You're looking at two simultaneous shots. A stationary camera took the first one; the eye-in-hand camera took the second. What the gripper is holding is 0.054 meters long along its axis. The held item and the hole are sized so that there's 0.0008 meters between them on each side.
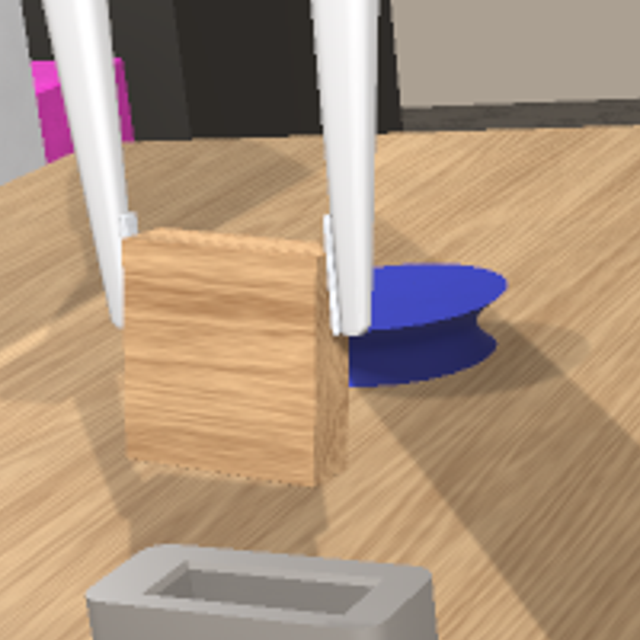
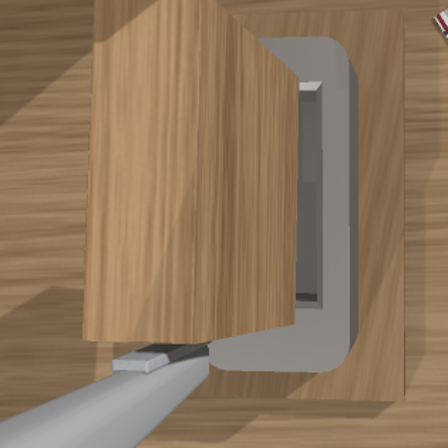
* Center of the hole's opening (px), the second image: (278, 195)
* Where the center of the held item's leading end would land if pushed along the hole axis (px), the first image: (252, 588)
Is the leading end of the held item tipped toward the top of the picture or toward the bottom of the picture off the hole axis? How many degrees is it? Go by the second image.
Down, 5°
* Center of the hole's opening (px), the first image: (261, 586)
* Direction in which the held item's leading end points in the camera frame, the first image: [0.01, 0.95, 0.33]
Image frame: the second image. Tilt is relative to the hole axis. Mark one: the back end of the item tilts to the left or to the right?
left
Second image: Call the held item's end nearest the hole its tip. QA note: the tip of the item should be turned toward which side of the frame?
Left
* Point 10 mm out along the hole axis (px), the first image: (256, 549)
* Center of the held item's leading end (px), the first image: (235, 464)
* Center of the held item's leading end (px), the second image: (257, 199)
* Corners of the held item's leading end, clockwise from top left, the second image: (222, 81), (299, 77), (295, 324), (216, 322)
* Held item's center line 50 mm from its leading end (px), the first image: (235, 258)
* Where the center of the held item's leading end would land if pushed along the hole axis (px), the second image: (285, 202)
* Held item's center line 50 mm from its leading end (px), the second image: (153, 167)
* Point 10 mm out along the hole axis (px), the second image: (270, 194)
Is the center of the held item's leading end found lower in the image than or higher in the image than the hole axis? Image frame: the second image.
Lower
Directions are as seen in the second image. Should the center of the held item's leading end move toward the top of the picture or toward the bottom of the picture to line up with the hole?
Up
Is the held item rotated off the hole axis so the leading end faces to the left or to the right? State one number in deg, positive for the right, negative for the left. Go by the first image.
-7
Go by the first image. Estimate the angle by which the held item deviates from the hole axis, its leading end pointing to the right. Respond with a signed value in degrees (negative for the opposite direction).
-7
